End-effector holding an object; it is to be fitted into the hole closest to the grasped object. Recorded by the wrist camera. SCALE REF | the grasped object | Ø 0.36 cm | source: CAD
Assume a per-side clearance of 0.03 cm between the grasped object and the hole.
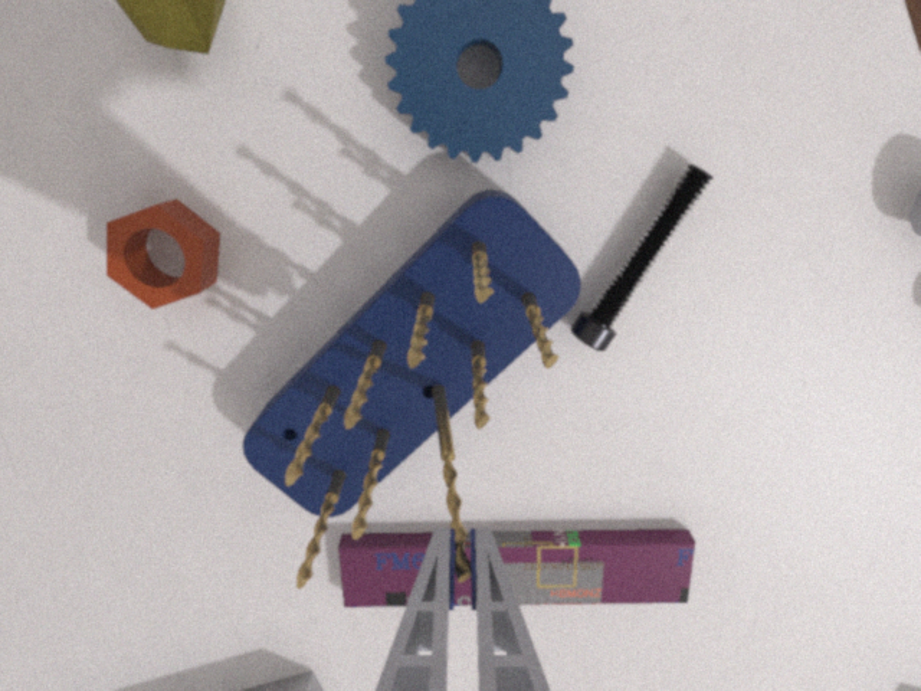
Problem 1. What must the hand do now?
Swing the object's rear end 8° to the left and 13° nearer to the camera, pivoting on its leading end. Move the object 2.6 mm to the left and 1.5 mm further from the camera. Then slide it straight in.

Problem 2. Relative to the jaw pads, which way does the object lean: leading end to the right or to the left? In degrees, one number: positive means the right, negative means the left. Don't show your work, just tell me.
-6

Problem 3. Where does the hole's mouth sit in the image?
(429, 392)

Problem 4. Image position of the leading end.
(438, 388)

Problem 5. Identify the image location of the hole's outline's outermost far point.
(428, 398)

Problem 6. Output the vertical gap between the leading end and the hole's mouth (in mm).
0.5

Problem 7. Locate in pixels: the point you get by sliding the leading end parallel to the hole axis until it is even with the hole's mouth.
(438, 388)

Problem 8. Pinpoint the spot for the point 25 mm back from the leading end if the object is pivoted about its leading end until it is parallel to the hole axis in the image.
(435, 428)
